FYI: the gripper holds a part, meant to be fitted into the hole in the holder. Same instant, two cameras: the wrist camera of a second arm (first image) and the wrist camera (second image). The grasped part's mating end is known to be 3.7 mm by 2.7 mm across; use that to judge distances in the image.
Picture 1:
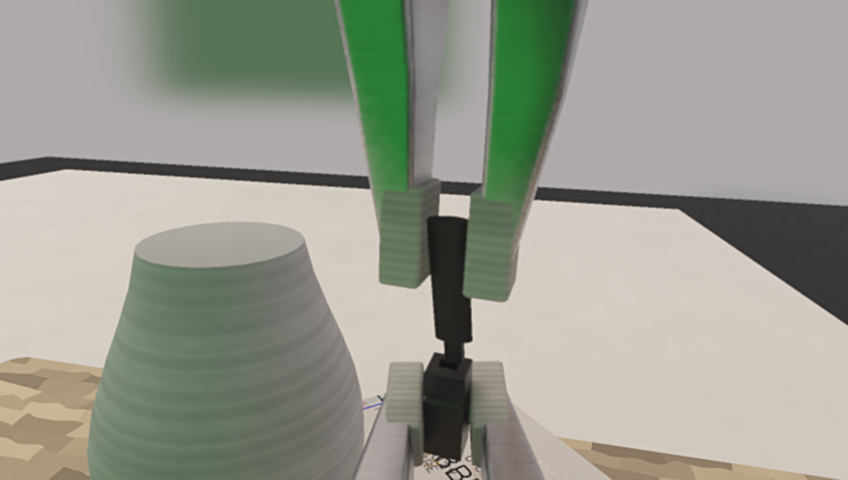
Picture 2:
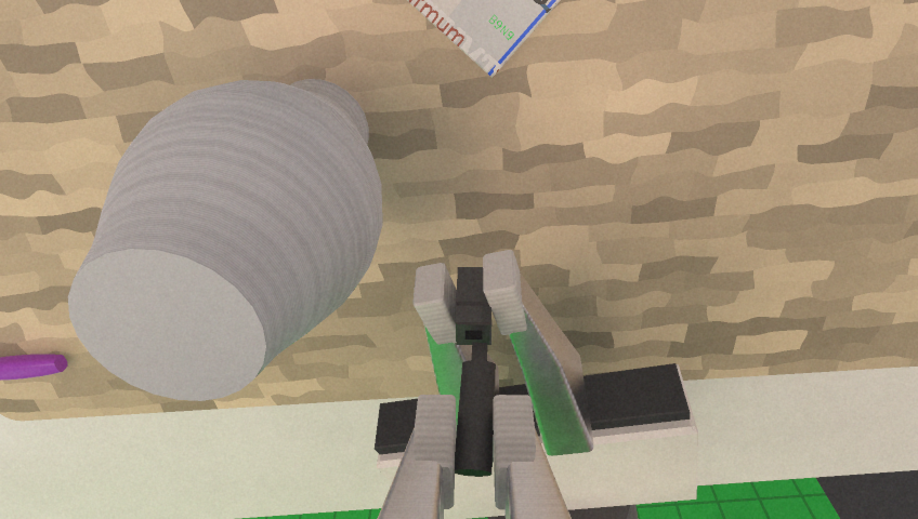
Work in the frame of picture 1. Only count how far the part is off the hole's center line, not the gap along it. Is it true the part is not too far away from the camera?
Yes
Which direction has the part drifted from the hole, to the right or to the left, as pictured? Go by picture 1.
It has drifted to the right.
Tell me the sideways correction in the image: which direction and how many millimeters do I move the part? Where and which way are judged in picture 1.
Left, 1.3 mm
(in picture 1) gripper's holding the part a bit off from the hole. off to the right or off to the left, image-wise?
to the right
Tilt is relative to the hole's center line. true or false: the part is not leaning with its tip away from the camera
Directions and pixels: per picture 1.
false
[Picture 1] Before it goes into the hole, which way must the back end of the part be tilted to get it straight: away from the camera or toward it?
The back end must be tilted 5° away from the camera.
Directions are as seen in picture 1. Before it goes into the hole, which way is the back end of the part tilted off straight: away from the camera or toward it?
The back end is tilted 5° toward the camera.
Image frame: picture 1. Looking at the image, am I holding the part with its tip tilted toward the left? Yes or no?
No
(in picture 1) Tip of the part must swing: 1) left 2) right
1
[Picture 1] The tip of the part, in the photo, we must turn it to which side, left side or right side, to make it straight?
left
